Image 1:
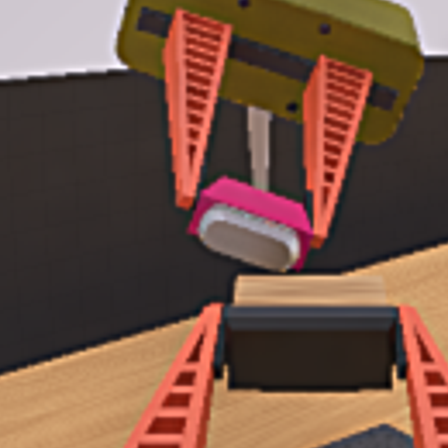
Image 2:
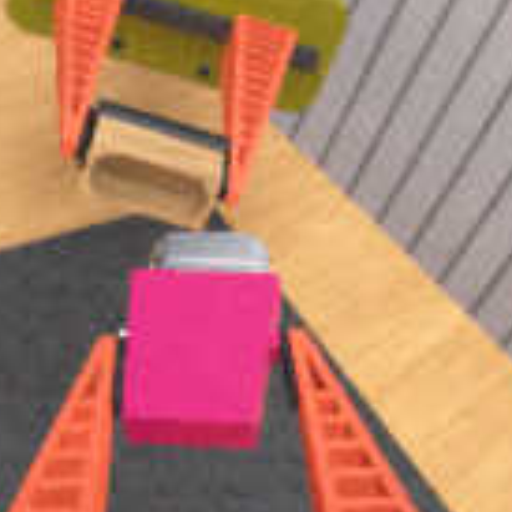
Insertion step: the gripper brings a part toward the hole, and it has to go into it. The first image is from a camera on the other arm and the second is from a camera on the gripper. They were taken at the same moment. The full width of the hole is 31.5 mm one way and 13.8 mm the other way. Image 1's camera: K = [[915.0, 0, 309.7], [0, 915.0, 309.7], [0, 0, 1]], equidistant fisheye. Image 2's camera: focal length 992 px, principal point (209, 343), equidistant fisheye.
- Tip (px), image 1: (247, 245)
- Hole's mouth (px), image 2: (148, 187)
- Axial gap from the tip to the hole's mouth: 24.3 mm
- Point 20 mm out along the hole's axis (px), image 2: (142, 229)
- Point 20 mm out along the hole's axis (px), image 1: (310, 266)
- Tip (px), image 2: (212, 244)
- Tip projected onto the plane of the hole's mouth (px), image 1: (241, 290)
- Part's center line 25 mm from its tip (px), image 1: (253, 223)
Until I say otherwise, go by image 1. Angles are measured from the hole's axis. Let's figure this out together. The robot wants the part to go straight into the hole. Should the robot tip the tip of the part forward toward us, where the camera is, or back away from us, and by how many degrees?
Back away from us, 12 degrees.
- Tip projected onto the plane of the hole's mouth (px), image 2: (214, 192)
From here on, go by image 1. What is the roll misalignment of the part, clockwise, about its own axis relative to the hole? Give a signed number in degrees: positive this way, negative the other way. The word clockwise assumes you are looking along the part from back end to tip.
-20
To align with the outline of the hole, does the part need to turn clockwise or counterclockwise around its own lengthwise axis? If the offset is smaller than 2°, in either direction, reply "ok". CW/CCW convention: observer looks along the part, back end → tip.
Clockwise
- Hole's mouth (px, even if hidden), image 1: (310, 305)
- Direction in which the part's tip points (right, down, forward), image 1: [0.00, 0.31, -0.95]
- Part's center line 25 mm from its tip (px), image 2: (202, 325)
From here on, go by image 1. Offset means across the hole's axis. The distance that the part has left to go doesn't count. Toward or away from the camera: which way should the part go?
Away from the camera
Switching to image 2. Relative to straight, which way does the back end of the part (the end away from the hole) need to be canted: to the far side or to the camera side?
Camera side
